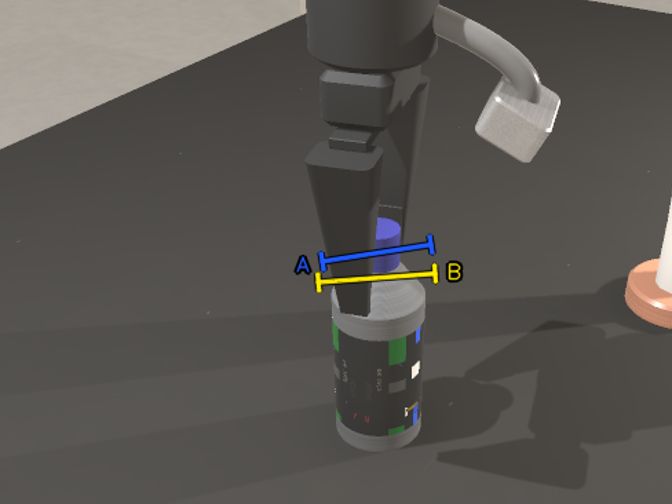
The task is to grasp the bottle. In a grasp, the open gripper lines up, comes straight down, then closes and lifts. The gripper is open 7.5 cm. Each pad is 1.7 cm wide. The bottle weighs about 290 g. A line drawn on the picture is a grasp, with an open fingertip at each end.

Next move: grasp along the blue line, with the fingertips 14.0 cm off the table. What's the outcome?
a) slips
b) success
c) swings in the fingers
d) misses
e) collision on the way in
b
